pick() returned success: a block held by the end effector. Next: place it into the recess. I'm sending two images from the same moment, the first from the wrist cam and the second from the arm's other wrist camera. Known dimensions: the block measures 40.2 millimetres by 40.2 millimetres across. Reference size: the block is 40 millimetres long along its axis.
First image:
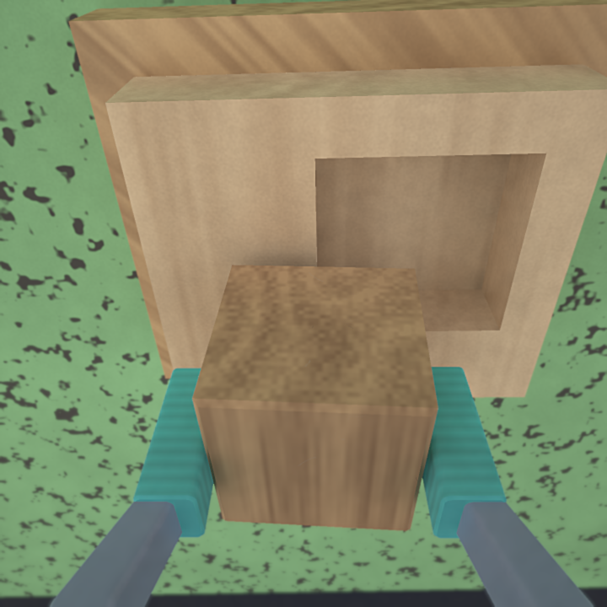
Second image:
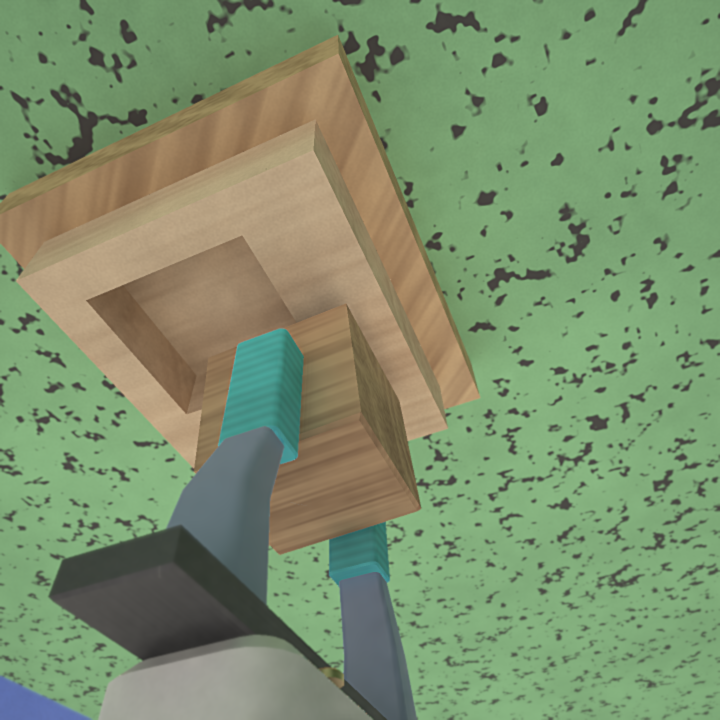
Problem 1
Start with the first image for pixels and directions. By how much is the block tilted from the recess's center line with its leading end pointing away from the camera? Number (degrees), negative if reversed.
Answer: -2
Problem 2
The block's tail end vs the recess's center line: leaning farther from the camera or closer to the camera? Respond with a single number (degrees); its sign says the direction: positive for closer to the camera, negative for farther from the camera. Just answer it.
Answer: -2
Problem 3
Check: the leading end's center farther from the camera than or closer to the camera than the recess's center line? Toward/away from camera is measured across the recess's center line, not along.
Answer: Farther
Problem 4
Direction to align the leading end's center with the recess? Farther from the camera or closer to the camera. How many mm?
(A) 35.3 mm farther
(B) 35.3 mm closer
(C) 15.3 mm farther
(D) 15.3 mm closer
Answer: D
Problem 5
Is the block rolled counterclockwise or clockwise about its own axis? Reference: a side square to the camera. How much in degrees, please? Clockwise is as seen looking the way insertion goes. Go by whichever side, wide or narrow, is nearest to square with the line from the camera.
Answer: Counterclockwise, 2°
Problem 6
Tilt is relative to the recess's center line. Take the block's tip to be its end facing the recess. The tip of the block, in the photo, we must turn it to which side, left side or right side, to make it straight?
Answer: left
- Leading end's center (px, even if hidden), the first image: (322, 330)
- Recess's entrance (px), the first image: (417, 254)
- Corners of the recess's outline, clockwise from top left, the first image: (315, 158), (546, 153), (499, 330), (317, 332)
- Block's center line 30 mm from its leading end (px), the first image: (316, 431)
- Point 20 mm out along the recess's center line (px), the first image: (434, 307)
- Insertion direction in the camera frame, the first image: [0.02, -0.60, 0.80]
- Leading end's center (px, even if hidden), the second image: (308, 378)
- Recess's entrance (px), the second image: (211, 335)
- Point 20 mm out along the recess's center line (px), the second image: (198, 384)
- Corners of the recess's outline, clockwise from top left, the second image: (85, 300), (242, 235), (324, 366), (186, 414)
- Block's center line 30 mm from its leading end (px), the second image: (313, 461)
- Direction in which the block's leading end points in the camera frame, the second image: [-0.10, -0.67, 0.74]
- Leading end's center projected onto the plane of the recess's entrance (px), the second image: (309, 368)
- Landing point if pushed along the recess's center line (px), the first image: (322, 320)
